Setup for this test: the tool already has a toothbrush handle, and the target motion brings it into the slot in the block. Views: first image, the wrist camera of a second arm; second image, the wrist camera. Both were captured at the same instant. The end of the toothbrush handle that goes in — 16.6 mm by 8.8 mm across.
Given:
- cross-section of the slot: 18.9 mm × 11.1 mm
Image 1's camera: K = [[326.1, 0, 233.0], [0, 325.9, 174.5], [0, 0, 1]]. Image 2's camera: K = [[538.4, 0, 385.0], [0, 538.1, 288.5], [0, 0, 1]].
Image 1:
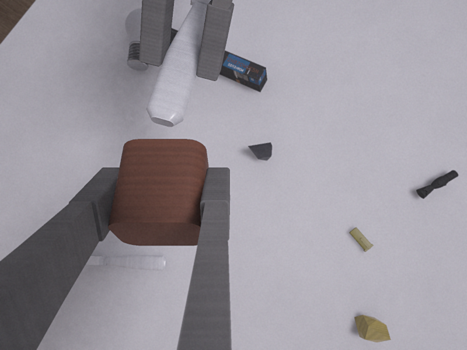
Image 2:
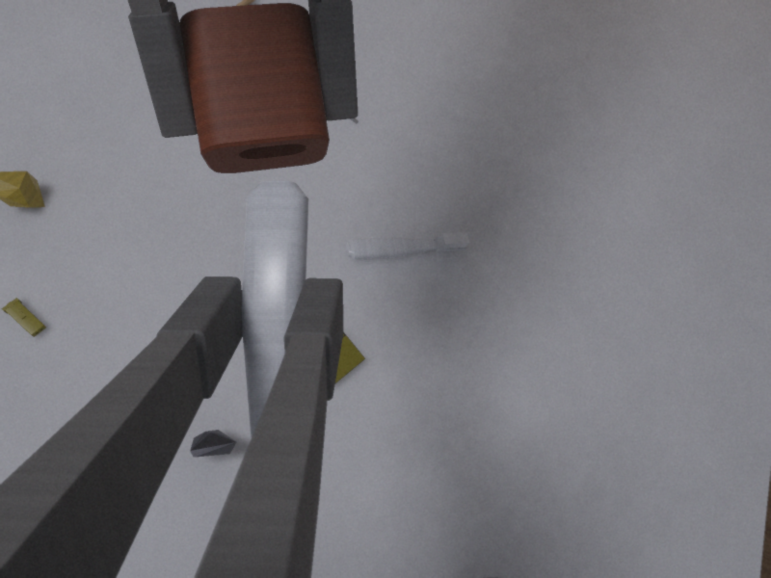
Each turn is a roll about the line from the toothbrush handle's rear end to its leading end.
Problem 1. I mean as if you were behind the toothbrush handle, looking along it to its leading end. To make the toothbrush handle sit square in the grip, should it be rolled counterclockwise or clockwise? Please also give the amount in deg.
3° clockwise
